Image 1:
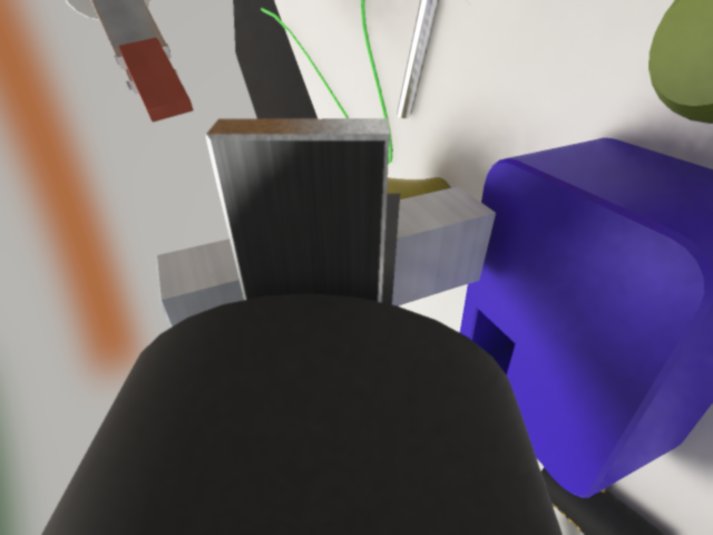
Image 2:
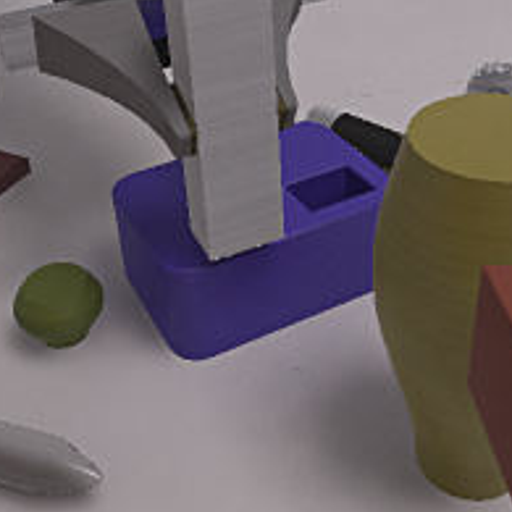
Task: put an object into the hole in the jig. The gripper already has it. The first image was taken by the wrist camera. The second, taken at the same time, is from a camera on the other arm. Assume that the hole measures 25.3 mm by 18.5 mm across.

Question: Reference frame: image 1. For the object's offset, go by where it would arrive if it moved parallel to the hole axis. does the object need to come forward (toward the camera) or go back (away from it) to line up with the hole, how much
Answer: back, 21.4 mm
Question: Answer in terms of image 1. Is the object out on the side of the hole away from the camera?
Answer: No
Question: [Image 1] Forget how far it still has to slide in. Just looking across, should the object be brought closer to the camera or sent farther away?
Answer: farther away
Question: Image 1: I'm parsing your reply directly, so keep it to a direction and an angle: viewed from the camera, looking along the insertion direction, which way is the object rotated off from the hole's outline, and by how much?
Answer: clockwise 3.3°
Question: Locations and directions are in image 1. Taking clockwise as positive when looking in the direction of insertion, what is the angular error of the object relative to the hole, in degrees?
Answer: 3.3°
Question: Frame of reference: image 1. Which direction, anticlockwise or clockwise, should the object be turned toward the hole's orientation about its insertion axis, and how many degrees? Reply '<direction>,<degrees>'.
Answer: anticlockwise,3.3
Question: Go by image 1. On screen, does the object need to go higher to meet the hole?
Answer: No
